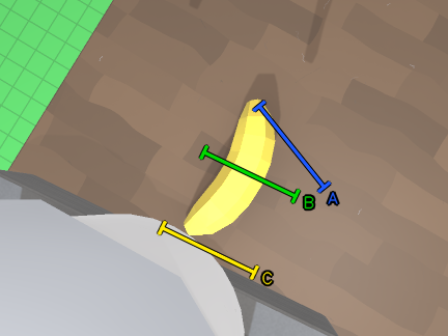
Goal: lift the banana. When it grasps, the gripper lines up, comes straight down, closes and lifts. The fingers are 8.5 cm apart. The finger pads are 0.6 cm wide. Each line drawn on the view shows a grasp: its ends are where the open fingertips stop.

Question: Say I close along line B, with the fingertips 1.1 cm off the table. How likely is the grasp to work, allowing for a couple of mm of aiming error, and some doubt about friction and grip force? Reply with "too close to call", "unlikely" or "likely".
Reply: likely
